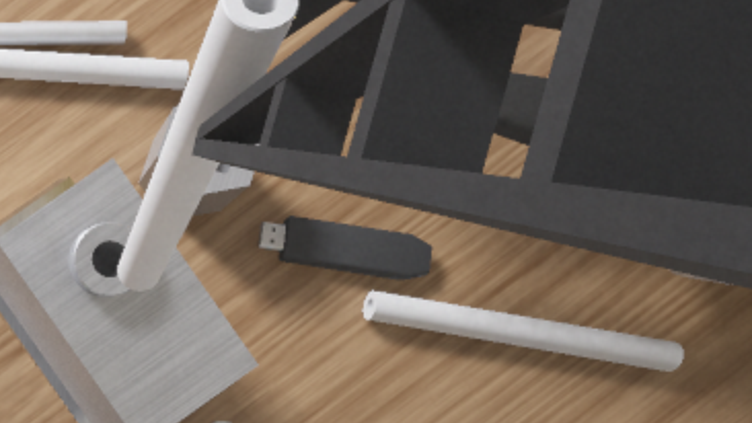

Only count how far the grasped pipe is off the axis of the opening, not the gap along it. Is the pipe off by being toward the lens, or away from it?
Toward the lens, 2 mm.
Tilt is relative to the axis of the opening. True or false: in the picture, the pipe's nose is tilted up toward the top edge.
False
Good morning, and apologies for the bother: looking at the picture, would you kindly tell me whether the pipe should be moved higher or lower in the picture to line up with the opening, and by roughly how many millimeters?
Higher, by 4 mm
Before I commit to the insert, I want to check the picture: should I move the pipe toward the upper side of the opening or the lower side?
Move it toward the upper side in the picture.
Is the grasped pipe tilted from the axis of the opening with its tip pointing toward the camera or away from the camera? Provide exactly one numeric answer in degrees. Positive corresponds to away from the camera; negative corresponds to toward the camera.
2
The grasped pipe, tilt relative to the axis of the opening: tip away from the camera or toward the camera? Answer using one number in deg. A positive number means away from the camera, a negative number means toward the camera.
2
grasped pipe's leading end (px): (138, 271)
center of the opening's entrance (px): (110, 259)
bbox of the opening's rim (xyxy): [91, 240, 128, 277]
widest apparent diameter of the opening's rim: 37 px
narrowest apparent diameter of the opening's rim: 37 px
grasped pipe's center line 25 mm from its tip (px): (162, 218)
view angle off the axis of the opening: 15 deg
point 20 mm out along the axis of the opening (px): (135, 252)
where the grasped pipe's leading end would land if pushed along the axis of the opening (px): (104, 278)
